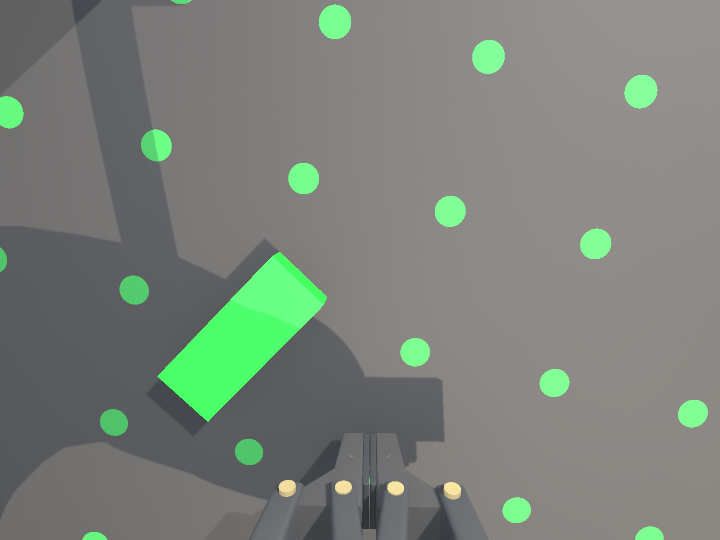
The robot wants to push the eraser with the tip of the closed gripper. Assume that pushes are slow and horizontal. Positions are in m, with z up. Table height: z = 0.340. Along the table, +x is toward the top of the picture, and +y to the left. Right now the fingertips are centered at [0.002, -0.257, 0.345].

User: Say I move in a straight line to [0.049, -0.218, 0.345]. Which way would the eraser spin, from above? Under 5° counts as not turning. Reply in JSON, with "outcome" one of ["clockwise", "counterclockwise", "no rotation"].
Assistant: {"outcome": "counterclockwise"}

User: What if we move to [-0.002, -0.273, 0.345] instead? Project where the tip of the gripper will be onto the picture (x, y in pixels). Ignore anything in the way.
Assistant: [418, 465]
